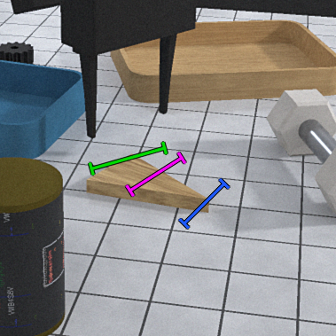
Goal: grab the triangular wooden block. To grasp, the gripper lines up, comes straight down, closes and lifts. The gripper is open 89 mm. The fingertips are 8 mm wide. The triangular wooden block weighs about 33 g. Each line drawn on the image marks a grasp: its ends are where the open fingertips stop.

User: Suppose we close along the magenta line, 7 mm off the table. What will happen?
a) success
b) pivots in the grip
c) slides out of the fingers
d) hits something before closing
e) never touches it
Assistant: d
